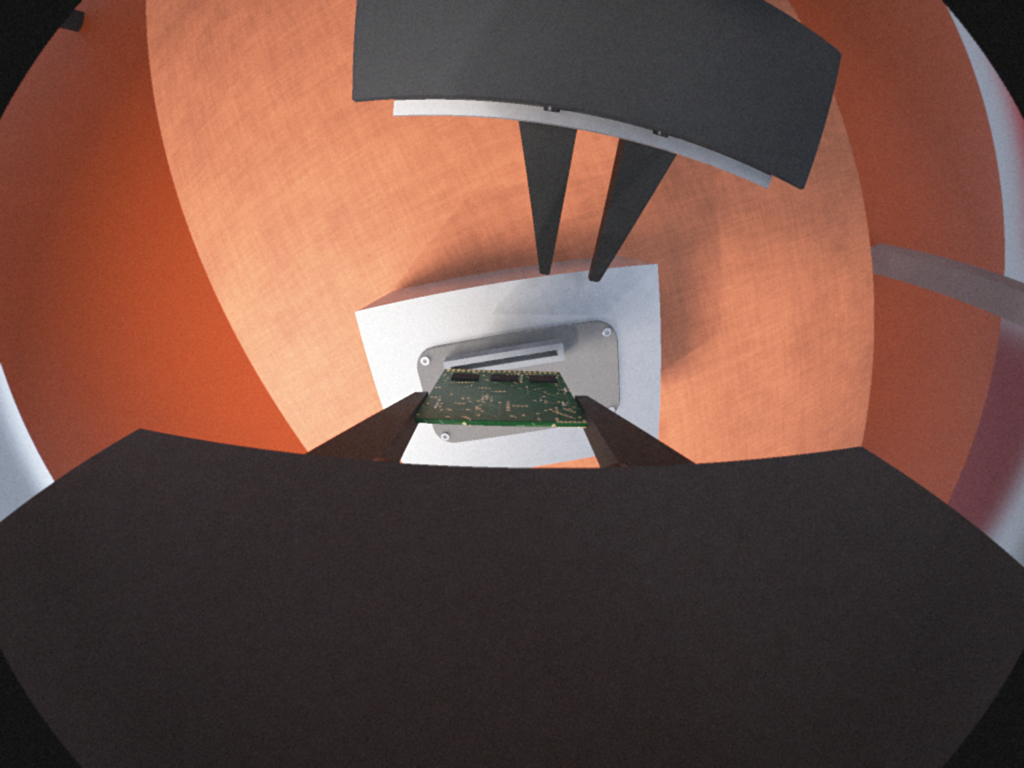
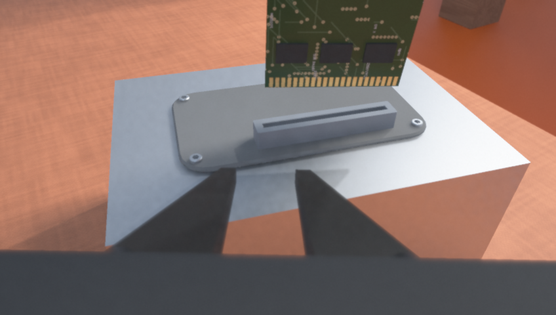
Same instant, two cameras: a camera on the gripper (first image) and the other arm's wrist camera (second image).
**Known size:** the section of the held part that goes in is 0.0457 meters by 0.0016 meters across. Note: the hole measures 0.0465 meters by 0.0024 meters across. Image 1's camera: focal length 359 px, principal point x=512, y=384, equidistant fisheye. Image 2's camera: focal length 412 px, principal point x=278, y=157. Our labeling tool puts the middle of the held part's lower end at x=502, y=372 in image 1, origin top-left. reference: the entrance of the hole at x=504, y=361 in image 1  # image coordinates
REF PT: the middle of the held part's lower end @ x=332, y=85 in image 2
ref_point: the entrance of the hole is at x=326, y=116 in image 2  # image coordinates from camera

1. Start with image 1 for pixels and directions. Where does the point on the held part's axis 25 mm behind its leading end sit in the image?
x=501, y=391
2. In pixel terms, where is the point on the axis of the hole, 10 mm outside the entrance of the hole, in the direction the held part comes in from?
x=504, y=369
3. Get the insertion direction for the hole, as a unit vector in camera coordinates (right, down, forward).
[-0.04, -0.39, 0.92]
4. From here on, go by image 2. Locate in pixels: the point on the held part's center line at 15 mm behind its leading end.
x=338, y=46
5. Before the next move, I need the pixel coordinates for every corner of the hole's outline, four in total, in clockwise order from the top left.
x=262, y=123, x=384, y=105, x=387, y=108, x=263, y=127
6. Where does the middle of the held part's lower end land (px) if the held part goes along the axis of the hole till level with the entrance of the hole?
x=329, y=115
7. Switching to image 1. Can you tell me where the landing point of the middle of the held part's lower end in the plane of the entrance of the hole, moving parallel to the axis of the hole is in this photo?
x=501, y=362
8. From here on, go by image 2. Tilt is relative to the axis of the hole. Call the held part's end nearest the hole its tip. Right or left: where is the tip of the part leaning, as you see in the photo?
left
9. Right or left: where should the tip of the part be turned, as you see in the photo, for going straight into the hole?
right
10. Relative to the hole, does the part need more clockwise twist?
No.
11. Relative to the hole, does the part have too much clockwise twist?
Yes.
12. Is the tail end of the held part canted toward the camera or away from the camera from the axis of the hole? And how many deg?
6° toward
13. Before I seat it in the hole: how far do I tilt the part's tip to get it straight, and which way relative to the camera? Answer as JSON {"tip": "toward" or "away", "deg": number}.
{"tip": "toward", "deg": 6}
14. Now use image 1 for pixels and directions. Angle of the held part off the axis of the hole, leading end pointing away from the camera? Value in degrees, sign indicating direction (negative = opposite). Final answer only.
6
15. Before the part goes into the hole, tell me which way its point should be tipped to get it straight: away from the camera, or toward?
Toward
